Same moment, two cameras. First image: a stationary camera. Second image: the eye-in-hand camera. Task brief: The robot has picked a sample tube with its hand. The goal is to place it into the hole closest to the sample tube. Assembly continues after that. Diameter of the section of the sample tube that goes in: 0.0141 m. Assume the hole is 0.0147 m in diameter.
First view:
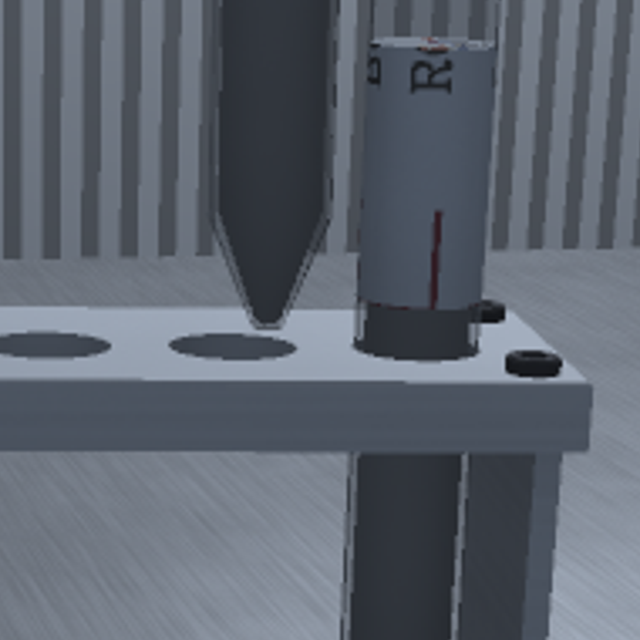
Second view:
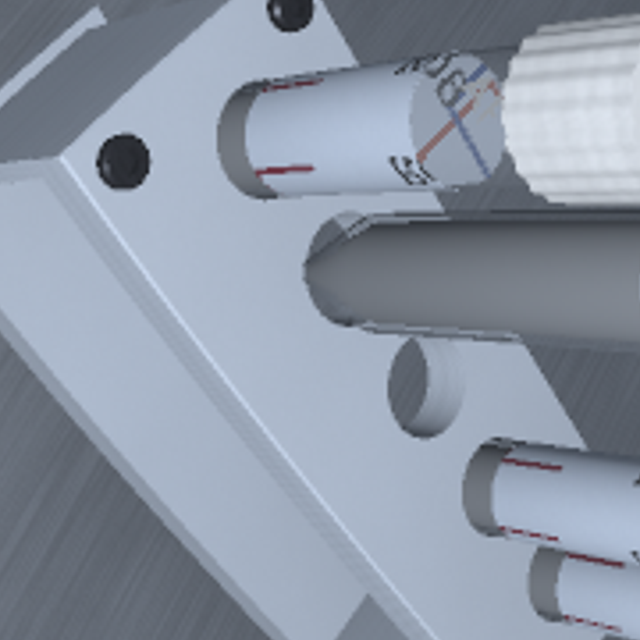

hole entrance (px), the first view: (232, 346)
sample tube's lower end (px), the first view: (266, 327)
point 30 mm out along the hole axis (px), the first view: (241, 75)
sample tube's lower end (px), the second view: (312, 271)
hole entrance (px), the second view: (350, 269)
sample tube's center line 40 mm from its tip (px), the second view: (556, 278)
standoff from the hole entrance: 1 mm
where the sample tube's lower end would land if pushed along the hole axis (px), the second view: (307, 271)
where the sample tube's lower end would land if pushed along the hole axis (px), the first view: (266, 337)

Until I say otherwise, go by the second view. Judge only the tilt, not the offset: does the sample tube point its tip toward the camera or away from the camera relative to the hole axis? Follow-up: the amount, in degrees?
toward, 0.8°

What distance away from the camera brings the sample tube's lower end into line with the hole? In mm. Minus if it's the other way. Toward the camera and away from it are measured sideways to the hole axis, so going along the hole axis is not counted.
7
